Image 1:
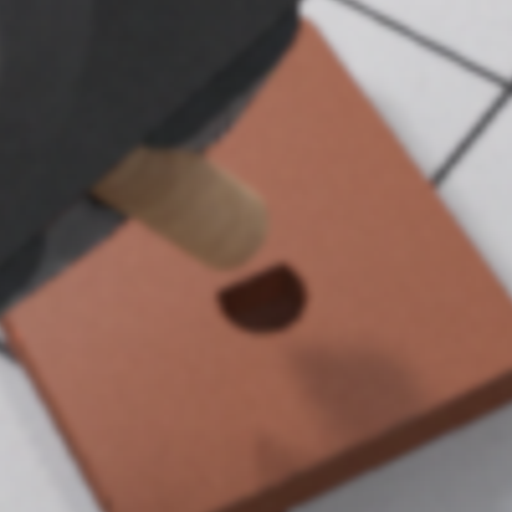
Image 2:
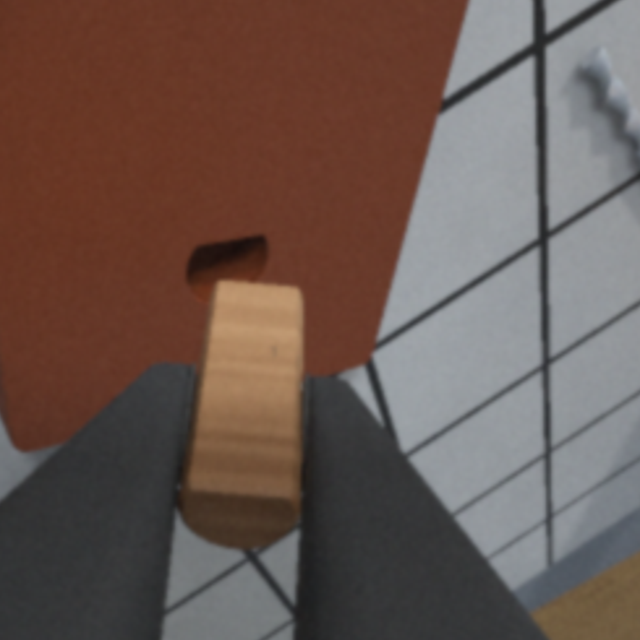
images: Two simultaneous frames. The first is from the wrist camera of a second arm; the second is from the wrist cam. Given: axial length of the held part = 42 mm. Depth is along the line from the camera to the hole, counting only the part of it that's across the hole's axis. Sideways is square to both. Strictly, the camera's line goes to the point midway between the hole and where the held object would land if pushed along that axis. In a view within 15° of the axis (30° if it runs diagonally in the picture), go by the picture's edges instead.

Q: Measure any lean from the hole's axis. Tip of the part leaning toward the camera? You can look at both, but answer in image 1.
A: No
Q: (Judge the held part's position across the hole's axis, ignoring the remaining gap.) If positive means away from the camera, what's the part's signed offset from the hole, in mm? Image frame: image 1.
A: +2 mm
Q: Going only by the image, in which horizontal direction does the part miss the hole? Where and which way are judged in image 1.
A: Leftward
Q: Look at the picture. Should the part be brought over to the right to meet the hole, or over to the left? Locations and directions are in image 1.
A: right
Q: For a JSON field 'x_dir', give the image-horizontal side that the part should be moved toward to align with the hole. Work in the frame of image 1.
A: right
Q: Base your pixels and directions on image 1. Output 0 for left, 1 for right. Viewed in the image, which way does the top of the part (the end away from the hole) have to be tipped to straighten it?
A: 1
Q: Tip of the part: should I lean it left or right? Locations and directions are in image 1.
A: Left.
